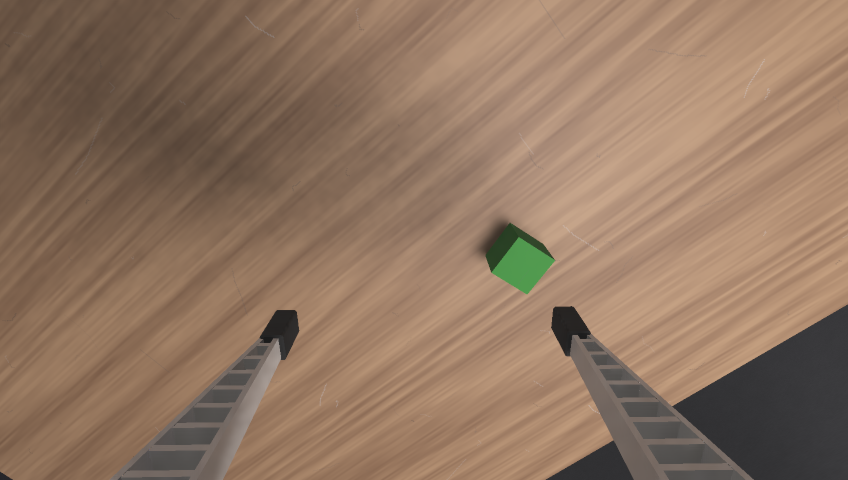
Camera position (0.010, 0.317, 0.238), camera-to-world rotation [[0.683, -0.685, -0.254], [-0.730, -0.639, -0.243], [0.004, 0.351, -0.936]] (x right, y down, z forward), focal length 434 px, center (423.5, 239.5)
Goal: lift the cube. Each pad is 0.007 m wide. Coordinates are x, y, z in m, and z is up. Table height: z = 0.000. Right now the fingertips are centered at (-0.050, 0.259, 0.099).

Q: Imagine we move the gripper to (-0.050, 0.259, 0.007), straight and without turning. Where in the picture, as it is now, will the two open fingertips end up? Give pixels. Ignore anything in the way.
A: (341, 235) and (506, 233)

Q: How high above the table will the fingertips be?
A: 0.007 m

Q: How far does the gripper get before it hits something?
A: About 0.076 m
